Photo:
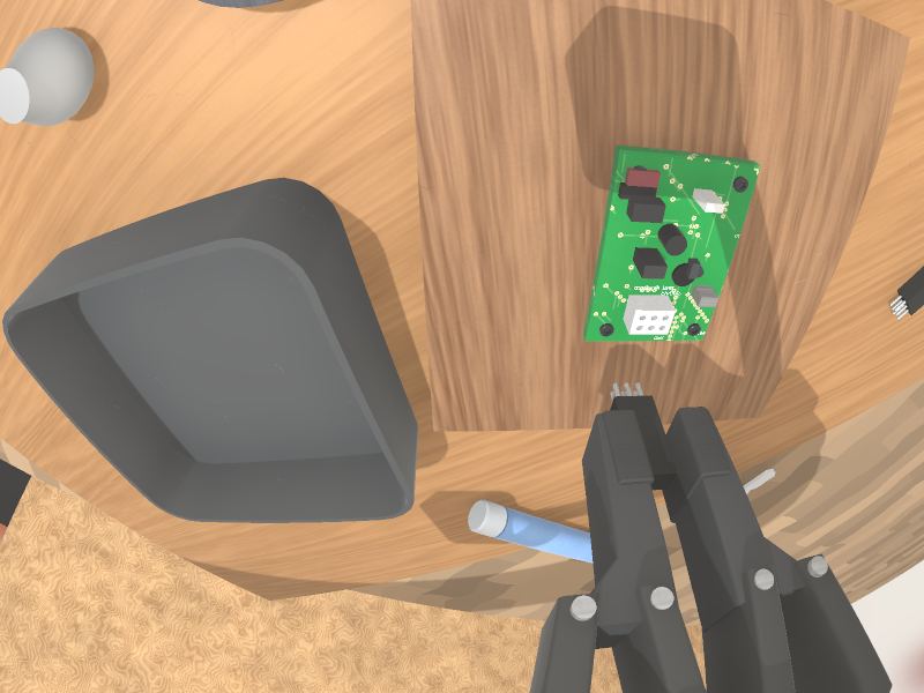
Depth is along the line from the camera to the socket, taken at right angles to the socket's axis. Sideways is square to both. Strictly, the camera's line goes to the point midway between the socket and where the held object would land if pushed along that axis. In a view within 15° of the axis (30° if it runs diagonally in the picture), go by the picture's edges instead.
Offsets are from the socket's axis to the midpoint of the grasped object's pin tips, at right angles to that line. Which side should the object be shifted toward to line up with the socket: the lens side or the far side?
the lens side
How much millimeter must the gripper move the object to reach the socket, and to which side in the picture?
14.2 mm to the right
